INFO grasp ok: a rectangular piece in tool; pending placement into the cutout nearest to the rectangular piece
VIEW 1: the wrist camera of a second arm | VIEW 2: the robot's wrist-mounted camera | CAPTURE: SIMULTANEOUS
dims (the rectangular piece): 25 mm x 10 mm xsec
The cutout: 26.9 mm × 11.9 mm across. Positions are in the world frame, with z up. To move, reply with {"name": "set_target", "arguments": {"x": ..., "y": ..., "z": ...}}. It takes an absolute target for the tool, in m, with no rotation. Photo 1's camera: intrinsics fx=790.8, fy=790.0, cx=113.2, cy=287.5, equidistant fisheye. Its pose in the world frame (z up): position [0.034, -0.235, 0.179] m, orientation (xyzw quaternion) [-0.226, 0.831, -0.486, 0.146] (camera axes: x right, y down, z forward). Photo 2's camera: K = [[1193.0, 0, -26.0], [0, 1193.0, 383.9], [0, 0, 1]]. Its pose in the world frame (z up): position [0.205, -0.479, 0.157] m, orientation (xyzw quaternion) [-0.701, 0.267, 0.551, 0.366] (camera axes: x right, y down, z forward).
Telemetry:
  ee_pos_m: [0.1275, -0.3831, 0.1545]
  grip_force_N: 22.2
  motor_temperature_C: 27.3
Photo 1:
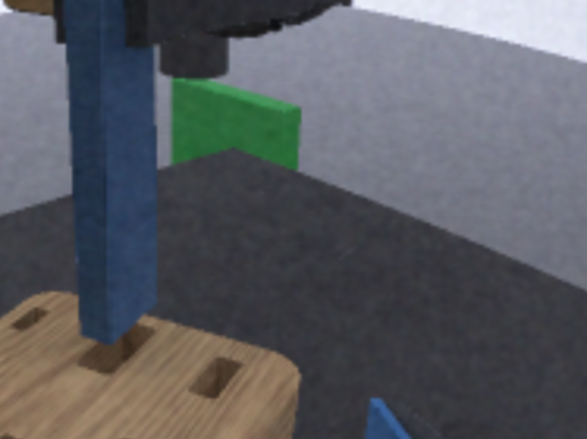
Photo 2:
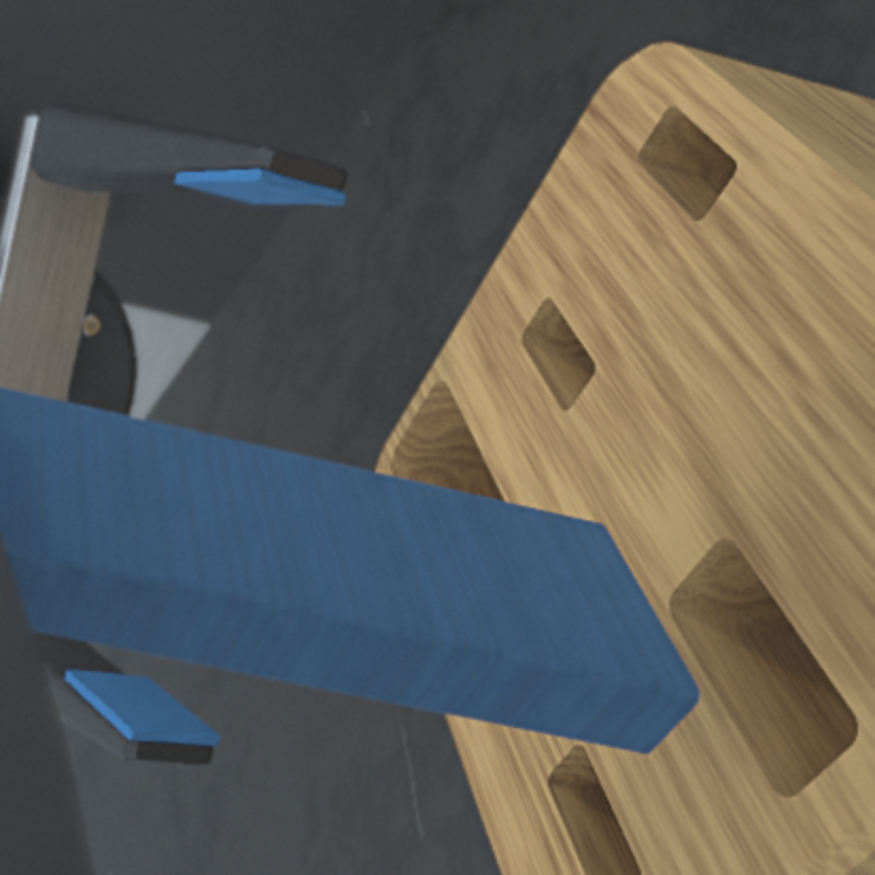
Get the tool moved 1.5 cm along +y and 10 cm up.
{"name": "set_target", "arguments": {"x": 0.1275, "y": -0.3681, "z": 0.2545}}
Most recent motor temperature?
27.3 C
